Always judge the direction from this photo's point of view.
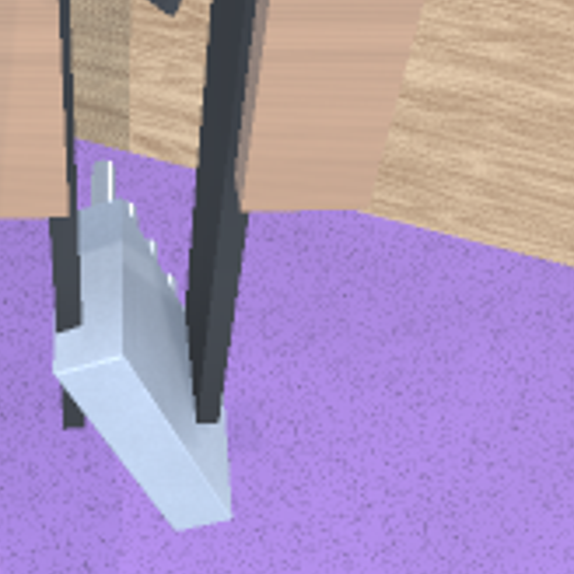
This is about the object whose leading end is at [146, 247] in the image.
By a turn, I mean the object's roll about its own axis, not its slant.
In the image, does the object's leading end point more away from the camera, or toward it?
Away

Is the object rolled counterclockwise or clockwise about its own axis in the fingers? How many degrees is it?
Counterclockwise, 23.4°
